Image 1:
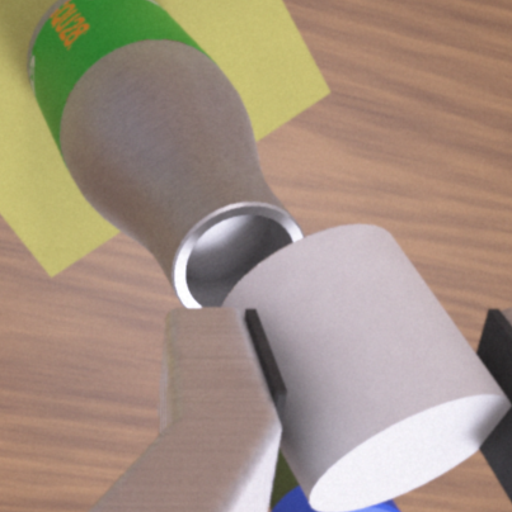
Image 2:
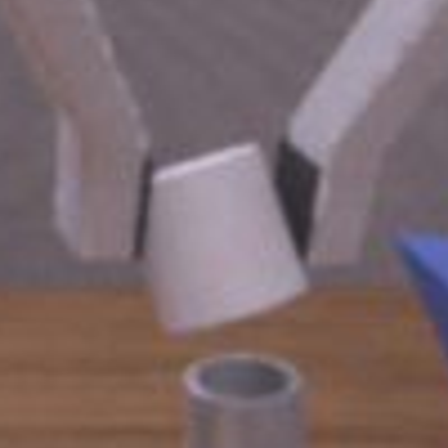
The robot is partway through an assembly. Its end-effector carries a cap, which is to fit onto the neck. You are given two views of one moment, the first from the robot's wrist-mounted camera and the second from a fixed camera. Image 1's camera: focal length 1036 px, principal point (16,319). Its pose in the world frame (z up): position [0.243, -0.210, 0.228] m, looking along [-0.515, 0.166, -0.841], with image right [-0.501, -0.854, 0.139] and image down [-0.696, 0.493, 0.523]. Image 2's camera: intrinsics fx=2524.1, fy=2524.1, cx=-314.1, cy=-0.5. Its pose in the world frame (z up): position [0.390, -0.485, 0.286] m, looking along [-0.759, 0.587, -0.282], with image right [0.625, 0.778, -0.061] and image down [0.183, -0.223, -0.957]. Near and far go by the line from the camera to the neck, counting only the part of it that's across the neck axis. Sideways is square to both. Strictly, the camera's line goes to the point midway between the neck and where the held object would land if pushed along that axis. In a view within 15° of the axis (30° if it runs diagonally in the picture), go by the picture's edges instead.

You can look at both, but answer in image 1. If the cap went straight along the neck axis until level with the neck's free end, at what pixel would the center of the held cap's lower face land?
(264,236)
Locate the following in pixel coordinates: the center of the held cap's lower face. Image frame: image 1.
(304,289)
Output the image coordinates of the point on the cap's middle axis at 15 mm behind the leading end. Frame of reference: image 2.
(202,211)
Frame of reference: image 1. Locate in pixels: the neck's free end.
(240,266)
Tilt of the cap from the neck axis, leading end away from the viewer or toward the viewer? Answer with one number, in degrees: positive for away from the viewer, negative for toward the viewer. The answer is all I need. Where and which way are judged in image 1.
-25
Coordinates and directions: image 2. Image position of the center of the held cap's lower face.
(236,310)
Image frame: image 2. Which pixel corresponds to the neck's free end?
(243,377)
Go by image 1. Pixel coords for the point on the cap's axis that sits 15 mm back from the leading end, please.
(374,401)
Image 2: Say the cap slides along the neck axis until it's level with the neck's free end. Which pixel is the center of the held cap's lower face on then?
(236,391)
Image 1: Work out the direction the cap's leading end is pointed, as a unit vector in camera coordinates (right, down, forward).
[-0.32, -0.78, 0.54]
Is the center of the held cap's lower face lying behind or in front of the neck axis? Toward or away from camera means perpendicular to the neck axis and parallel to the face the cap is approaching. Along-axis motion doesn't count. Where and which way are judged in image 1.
In front
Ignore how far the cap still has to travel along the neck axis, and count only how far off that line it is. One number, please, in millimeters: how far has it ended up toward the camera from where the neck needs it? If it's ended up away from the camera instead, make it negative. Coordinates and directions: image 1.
+1.7 mm
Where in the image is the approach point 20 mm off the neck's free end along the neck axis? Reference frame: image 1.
(301,357)
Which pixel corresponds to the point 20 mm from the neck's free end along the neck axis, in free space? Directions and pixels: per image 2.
(243,251)
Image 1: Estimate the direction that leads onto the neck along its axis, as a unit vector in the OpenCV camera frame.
[-0.14, -0.52, 0.84]
